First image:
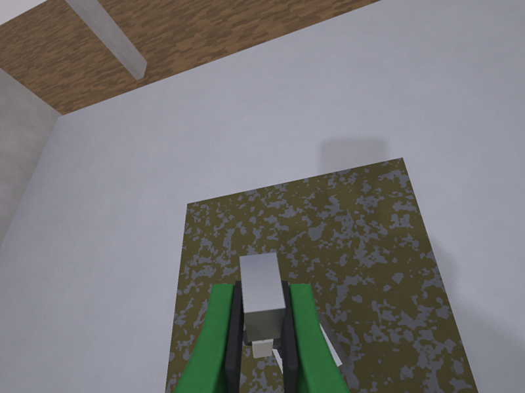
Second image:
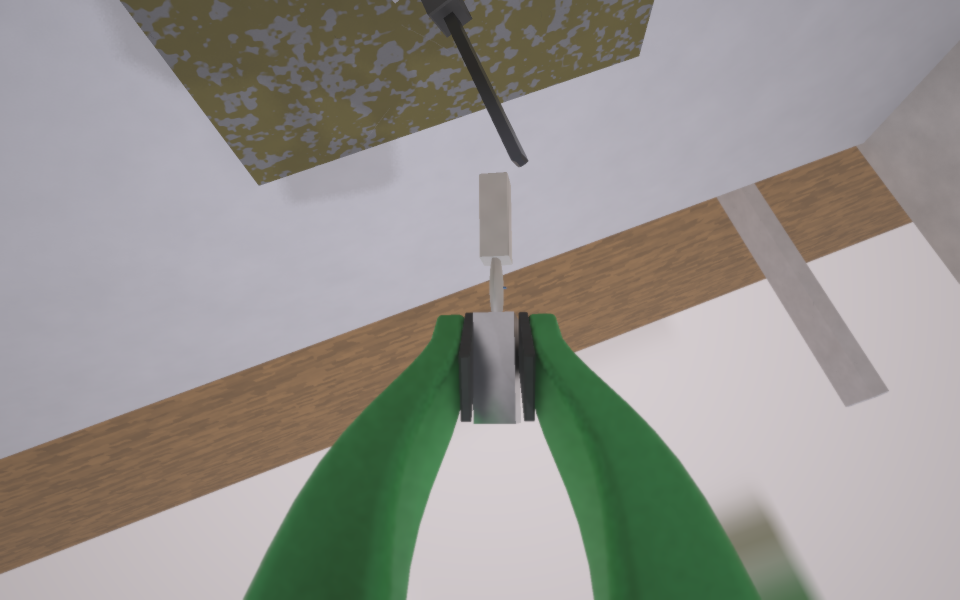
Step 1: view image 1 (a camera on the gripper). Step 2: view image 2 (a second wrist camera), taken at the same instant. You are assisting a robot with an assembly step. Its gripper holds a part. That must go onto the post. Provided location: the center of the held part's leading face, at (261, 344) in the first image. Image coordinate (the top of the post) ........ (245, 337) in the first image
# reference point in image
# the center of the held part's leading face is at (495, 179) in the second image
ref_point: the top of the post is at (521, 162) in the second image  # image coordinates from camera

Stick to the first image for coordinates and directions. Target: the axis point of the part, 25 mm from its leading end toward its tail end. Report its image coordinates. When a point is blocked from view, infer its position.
(261, 326)
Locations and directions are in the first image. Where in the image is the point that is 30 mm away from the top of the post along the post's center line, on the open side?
(213, 331)
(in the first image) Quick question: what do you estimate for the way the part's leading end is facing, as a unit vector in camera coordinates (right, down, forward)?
[0.00, 0.64, 0.77]
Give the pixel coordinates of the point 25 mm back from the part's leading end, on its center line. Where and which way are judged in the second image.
(496, 269)
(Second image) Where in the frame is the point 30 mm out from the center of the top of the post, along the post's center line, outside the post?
(564, 252)
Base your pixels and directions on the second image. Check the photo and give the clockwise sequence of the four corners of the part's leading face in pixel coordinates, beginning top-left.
(478, 173), (507, 171), (511, 185), (483, 187)
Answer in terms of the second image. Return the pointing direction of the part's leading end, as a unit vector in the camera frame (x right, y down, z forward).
[-0.01, -0.98, 0.19]
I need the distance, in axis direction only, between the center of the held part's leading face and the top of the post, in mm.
4.5 mm
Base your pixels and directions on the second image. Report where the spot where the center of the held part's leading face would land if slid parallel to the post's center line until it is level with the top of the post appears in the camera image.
(489, 166)
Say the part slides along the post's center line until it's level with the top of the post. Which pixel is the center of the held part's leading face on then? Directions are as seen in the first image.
(265, 345)
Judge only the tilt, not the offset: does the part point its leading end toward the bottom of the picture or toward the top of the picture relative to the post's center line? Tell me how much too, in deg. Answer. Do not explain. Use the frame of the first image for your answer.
Down, 14°
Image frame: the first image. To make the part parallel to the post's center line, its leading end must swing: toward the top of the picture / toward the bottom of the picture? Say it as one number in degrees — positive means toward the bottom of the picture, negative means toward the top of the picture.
-14
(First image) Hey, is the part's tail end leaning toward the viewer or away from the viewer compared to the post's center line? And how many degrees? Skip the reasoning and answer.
Toward, 19°
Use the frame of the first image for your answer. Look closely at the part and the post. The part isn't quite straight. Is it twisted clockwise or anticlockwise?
clockwise
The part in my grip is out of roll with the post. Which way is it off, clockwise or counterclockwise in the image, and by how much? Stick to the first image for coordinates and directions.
Clockwise, by 17°.
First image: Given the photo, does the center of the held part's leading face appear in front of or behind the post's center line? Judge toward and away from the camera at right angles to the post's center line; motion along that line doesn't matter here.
In front
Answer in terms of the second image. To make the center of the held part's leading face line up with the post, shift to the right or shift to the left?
Right
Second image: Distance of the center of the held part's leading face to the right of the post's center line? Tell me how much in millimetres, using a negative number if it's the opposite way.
-8.3
